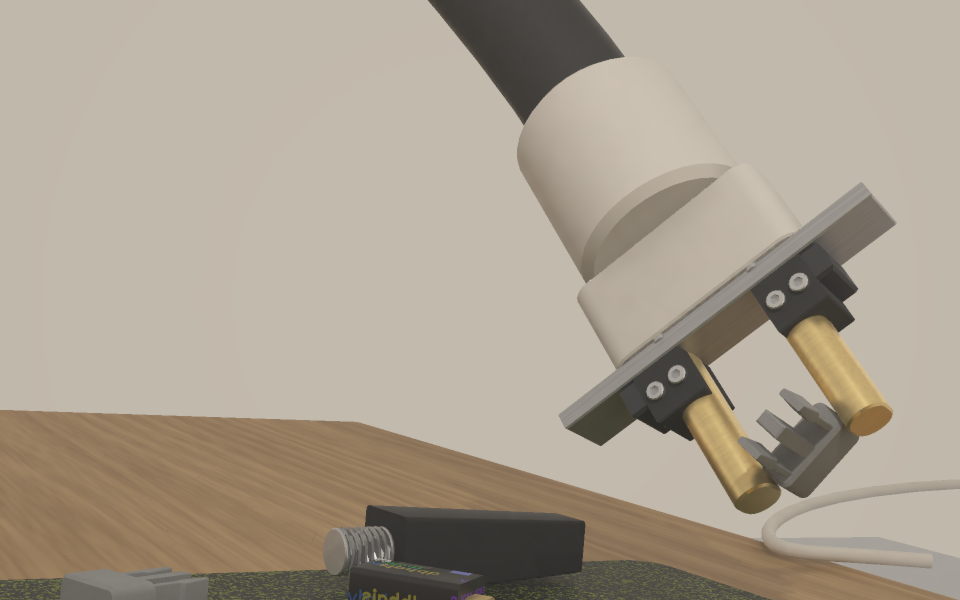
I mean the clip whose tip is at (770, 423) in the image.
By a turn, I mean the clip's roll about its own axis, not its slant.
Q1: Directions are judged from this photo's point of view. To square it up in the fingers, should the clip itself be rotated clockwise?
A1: yes

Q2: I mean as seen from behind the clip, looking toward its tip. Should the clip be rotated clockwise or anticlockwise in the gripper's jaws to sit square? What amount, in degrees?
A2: 14 degrees anticlockwise
